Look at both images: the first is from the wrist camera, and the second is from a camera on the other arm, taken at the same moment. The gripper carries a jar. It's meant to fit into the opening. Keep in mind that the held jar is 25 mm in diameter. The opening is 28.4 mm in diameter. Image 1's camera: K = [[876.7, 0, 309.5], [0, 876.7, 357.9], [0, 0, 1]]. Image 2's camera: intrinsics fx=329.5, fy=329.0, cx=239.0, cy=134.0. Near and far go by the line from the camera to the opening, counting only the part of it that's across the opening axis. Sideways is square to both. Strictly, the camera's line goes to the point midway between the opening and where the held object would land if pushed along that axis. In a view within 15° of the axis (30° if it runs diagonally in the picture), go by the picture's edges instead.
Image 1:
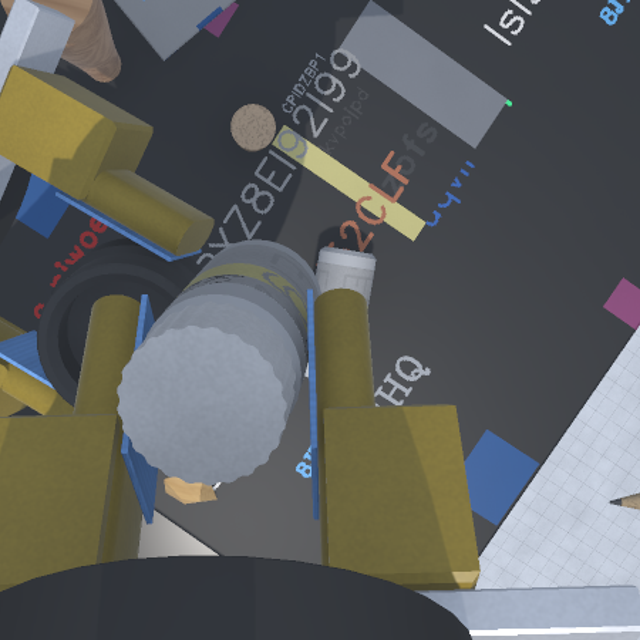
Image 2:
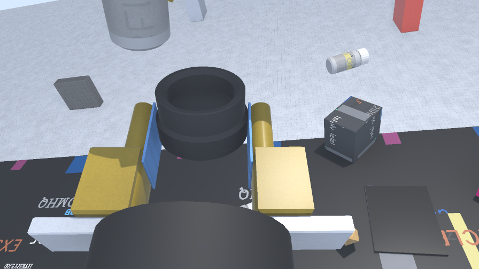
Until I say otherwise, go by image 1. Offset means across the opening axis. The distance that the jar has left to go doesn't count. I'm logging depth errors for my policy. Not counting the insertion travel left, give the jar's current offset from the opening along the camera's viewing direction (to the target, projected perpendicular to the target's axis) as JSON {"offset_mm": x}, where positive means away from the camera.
{"offset_mm": -25.7}

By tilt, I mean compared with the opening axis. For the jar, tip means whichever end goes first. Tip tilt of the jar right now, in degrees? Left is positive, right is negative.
-4°

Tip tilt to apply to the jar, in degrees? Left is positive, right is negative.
+4°

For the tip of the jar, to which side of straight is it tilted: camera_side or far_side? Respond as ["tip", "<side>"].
["tip", "camera_side"]

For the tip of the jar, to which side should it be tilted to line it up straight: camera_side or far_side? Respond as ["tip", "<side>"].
["tip", "far_side"]
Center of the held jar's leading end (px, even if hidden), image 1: [260, 299]
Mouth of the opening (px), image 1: [121, 346]
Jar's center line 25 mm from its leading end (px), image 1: [239, 337]
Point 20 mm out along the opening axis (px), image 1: [100, 377]
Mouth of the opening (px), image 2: [200, 87]
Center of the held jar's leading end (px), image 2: [141, 38]
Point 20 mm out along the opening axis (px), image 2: [196, 41]
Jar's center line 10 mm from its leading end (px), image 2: [138, 16]
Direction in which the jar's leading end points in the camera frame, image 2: [-0.07, 0.71, 0.70]
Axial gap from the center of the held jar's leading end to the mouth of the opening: 11.7 mm
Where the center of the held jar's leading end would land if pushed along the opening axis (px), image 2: [146, 62]
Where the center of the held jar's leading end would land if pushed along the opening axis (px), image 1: [263, 286]
